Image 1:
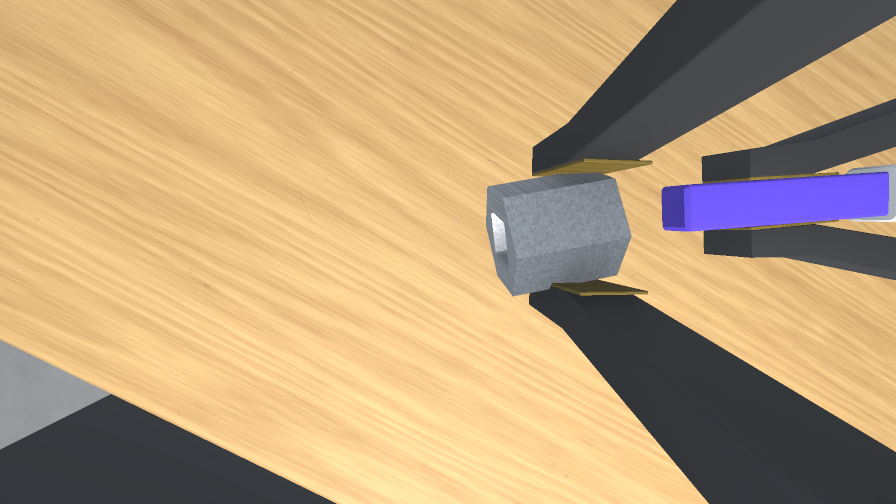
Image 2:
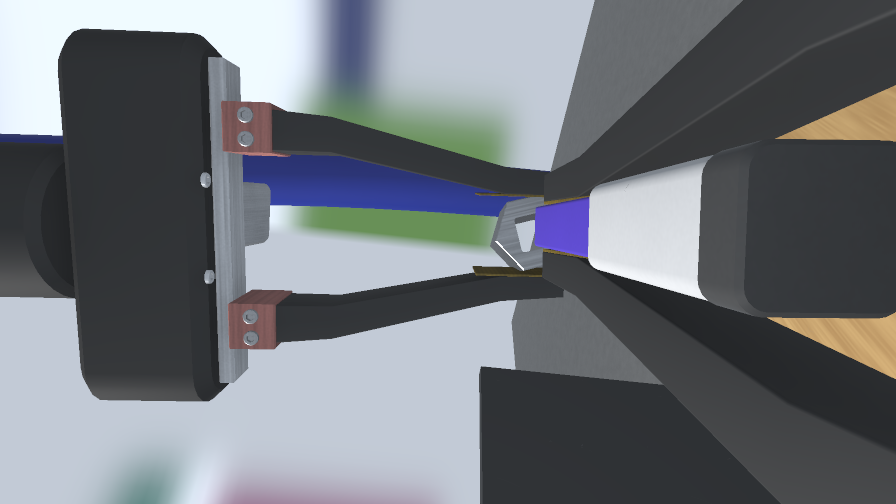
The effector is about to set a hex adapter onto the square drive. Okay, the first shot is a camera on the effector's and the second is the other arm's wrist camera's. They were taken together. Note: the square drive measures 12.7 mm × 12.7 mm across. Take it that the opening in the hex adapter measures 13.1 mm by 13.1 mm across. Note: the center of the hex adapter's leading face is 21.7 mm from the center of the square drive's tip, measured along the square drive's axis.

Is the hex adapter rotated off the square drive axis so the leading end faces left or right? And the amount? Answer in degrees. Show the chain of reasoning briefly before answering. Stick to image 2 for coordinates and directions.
Leading end at [535, 231]
20 mm back along its center line: [527, 236]
If it were straight, that would be at [526, 230]
The difference has a component of 1.2 px right
At about 2.44 px/mm, that's 1.2 / 2.44 = 0.5 mm
Its rear end leans asin(0.5 / 20) = 1° that way, so its leading end points left
Answer: left, 1°
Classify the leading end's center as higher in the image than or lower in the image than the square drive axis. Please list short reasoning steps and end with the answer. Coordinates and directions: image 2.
Leading end at [535, 231], square drive at [553, 226]
Gap along the axis ≈ 21.7 mm
Pushed straight on, it lands at [548, 232]
Its miss has a component of 5.5 px down in the image
Scale that way ≈ 3.09 px/mm
Offset = 5.5 / 3.09 = 1.8 mm
Answer: lower
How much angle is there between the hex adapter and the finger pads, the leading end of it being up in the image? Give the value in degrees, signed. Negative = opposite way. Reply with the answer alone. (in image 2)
11
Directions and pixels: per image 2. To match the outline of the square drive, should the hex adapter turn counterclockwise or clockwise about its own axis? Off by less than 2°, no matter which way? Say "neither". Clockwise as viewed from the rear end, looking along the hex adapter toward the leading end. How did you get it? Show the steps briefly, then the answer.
Across its leading end, its midline runs from [526, 197] to [543, 265]
Matched to the square drive, that would run from [535, 196] to [535, 266]
So it's rolled about 14° clockwise
Answer: counterclockwise
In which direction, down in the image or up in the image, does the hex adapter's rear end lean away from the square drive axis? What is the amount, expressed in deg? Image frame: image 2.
down, 6°
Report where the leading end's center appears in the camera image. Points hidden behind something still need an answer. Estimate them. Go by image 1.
[603, 220]
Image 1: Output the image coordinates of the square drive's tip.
[672, 208]
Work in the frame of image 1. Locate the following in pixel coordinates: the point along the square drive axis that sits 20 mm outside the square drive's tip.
[605, 213]
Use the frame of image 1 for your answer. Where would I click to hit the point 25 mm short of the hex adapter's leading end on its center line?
[514, 237]
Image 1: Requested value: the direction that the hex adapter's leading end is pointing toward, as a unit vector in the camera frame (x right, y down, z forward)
[0.98, -0.18, 0.12]
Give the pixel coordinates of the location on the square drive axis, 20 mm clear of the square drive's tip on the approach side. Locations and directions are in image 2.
[541, 226]
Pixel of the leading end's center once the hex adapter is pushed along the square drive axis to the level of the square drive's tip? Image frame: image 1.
[676, 215]
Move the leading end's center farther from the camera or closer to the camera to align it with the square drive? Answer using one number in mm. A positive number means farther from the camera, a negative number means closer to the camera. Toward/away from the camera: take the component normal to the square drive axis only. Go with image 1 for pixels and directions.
1.8
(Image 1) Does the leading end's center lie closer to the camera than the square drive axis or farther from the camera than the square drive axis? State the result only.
closer
